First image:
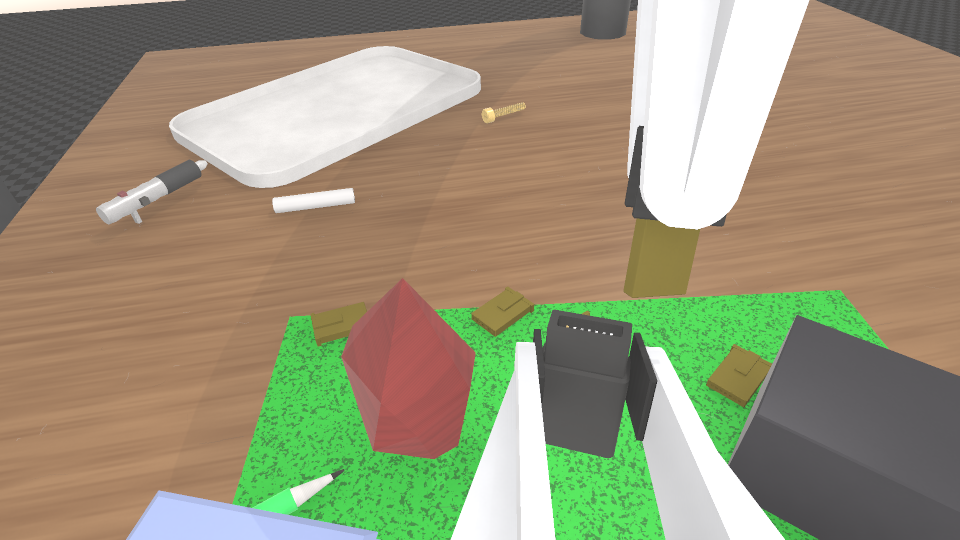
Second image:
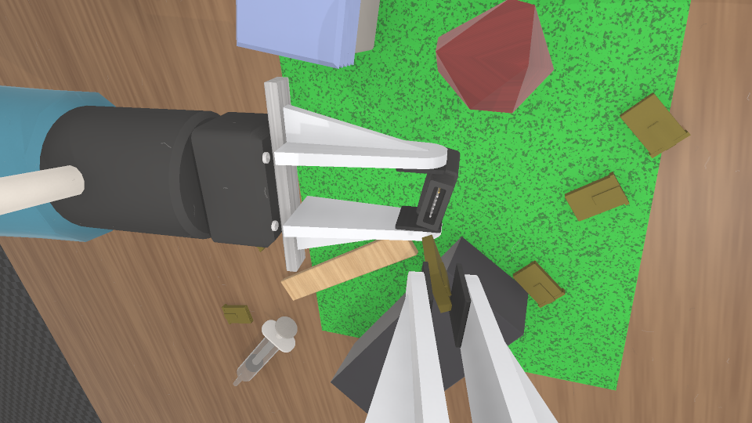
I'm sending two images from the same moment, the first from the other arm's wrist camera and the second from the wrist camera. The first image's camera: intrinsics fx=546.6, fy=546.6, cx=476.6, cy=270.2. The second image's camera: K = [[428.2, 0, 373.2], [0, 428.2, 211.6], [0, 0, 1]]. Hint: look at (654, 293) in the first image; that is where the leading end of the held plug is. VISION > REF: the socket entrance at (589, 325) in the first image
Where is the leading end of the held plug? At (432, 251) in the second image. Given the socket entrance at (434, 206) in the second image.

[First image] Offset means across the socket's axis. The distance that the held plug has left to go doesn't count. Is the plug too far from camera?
Yes
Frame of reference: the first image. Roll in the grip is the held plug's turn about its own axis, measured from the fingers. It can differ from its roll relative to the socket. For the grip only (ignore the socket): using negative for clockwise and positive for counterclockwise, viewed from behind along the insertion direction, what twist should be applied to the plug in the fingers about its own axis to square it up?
-24°
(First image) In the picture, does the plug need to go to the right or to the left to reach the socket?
It needs to go to the left.
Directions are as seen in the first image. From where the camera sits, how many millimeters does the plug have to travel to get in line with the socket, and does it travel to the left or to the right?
15.1 mm, to the left
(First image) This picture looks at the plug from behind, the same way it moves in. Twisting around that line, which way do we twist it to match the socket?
Clockwise.
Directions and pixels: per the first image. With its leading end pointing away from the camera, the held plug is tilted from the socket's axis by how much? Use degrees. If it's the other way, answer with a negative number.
-11
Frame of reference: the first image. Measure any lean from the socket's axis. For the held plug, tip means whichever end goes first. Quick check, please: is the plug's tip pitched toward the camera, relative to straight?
Yes
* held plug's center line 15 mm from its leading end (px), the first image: (665, 239)
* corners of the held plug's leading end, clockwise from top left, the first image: (622, 291), (675, 288), (686, 294), (632, 298)
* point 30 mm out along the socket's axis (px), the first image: (604, 227)
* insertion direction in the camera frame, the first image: [-0.01, 0.86, 0.51]
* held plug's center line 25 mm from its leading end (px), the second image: (439, 290)
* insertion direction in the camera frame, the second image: [0.21, -0.44, 0.87]
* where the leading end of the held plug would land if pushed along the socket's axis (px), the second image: (435, 239)
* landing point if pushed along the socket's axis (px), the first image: (647, 325)
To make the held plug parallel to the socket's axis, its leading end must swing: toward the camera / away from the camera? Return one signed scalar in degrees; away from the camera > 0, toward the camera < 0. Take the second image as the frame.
2
